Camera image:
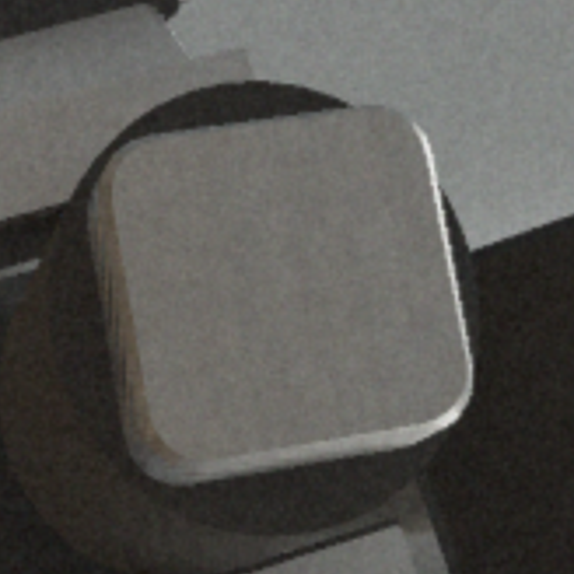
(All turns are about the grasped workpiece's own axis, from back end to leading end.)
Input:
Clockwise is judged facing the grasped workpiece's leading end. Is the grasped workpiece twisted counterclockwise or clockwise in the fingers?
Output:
clockwise
